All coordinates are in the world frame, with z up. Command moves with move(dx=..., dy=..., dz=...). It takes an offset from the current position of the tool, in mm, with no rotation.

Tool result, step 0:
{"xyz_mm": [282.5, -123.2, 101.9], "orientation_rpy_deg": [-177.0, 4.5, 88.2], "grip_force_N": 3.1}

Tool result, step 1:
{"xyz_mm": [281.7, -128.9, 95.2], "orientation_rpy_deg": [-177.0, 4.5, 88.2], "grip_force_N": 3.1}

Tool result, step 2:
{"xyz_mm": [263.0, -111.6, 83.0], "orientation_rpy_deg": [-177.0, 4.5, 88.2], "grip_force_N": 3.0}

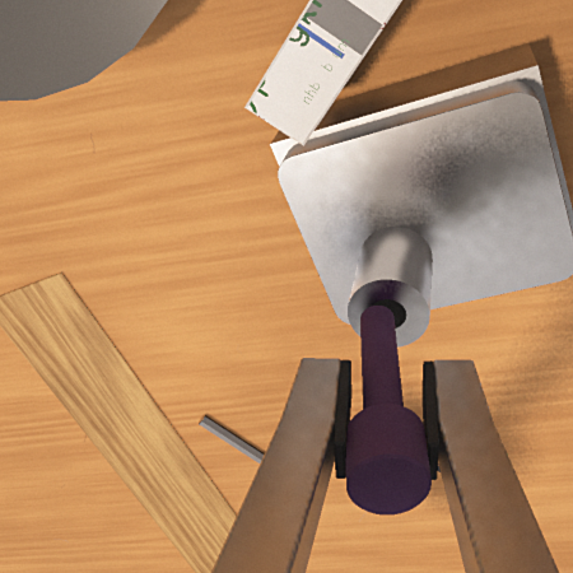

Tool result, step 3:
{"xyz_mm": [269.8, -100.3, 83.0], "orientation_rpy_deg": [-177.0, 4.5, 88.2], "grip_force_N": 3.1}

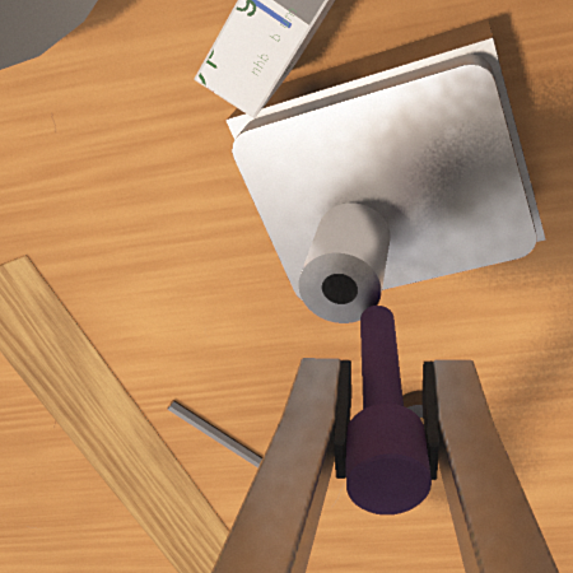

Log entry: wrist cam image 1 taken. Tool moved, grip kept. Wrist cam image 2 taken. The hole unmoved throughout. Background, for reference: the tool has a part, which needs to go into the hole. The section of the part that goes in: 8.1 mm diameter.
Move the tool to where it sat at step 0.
move(dx=12.7, dy=-22.9, dz=18.9)
